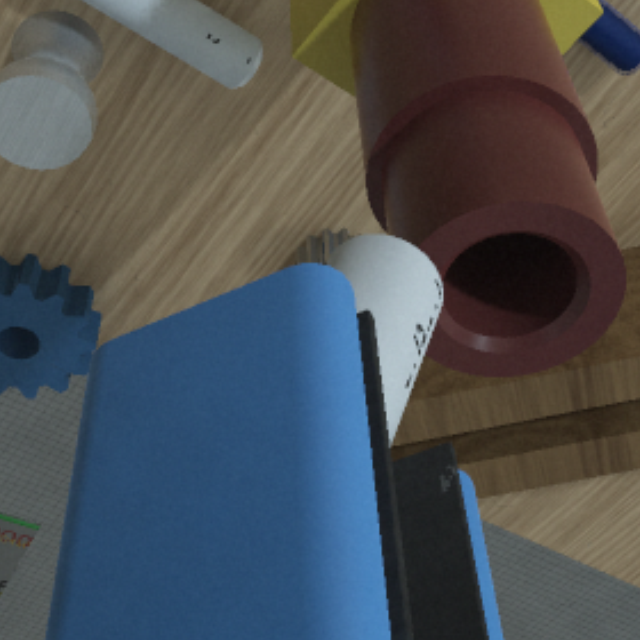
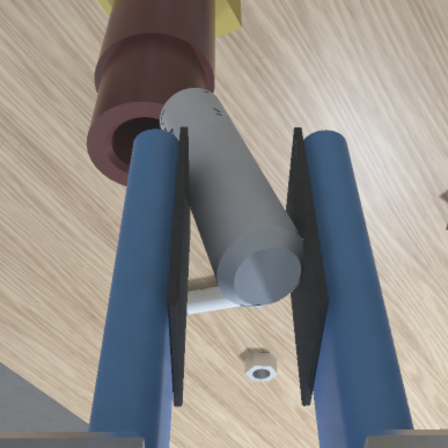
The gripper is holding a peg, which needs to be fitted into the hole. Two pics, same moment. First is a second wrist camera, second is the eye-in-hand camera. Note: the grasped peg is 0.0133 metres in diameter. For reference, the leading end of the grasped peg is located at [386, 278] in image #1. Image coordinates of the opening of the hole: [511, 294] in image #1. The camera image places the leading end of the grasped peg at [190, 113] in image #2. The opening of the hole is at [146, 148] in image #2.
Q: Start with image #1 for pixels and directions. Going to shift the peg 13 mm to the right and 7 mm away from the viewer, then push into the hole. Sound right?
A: No. Swing the peg's rear end 16.3° to the right and 10.6° away from the viewer, pivoting on its tip. Then make that move, and guide it straight in.
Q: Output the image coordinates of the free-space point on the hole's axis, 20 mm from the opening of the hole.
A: [543, 424]
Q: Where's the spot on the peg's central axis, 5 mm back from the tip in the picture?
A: [375, 302]
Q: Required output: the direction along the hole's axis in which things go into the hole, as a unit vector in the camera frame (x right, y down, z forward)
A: [-0.01, -0.58, 0.81]
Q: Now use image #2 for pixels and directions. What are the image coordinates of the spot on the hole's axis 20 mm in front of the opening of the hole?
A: [136, 218]
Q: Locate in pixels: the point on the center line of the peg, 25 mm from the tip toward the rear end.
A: [219, 175]
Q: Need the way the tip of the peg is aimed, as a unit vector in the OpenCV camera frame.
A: [-0.26, -0.35, 0.90]
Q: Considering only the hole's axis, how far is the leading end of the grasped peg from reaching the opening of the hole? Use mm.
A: 2 mm
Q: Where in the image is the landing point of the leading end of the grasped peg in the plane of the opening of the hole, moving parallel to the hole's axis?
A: [190, 108]
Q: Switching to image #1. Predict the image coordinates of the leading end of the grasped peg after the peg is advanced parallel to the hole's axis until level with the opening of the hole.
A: [385, 268]
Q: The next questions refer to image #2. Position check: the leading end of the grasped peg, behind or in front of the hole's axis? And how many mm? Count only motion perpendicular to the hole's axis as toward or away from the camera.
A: 12 mm in front
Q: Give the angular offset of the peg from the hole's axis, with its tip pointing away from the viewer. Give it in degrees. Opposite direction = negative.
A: +15.0
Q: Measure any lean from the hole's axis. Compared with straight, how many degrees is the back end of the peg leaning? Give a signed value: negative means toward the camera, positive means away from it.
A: -15.0°
